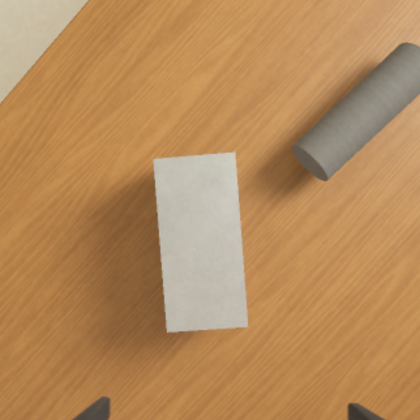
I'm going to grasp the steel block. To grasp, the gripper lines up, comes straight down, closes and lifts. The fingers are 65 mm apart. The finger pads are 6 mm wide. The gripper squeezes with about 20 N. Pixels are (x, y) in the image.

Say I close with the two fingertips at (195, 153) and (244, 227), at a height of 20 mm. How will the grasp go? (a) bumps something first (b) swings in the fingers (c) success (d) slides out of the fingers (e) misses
d
